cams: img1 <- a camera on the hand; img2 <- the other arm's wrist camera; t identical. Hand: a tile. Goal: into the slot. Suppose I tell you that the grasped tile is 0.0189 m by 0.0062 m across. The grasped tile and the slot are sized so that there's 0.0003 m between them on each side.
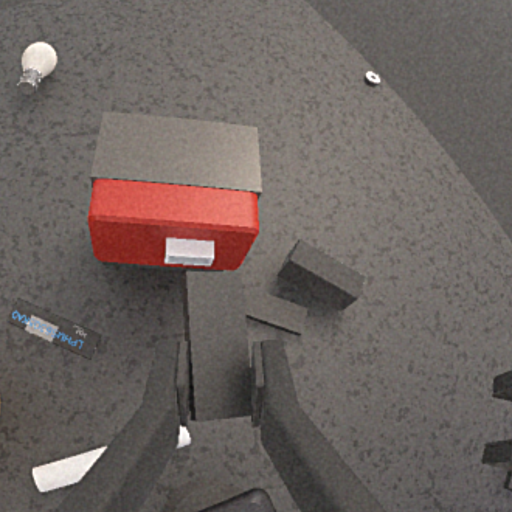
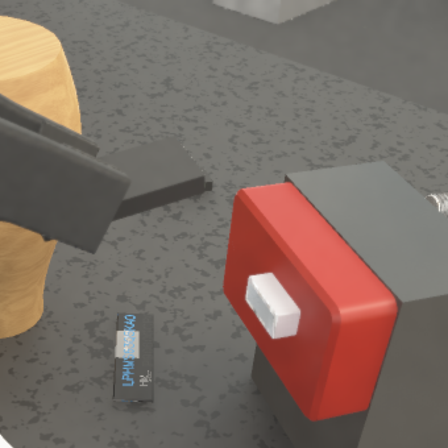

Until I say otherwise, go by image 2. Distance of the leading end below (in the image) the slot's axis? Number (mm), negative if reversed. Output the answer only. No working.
-46.0
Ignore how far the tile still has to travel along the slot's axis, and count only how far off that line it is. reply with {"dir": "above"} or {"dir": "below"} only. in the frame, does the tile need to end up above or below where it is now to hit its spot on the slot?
{"dir": "below"}
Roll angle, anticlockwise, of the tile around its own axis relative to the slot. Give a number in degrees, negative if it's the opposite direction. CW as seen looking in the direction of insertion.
-9
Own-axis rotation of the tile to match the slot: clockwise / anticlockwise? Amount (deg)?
Anticlockwise, 9 deg
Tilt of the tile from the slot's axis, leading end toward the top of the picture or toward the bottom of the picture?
Up
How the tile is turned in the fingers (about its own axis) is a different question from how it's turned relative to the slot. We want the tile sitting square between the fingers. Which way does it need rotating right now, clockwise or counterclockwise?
It needs rotating counterclockwise, by 20°.
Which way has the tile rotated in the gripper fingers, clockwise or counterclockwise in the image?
Clockwise
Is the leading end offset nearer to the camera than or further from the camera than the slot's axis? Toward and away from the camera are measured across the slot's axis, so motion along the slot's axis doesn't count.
Nearer
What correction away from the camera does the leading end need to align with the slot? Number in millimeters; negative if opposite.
34.6
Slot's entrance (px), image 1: (188, 260)
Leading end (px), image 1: (211, 274)
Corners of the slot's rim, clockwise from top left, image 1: (168, 255), (210, 259), (208, 264), (167, 261)
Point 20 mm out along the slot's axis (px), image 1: (187, 300)
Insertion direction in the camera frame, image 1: [-0.01, -0.90, 0.44]
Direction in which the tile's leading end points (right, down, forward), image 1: [-0.08, -0.95, 0.32]
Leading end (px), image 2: (189, 163)
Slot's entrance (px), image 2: (260, 307)
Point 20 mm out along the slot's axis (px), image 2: (204, 317)
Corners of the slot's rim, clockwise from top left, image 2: (249, 282), (274, 316), (271, 333), (247, 298)
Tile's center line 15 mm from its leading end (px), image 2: (140, 178)
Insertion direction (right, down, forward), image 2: [0.95, -0.18, 0.25]
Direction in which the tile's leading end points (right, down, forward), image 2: [0.91, -0.33, 0.24]
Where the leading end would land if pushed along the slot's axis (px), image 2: (289, 151)
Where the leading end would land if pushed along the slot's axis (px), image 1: (211, 195)
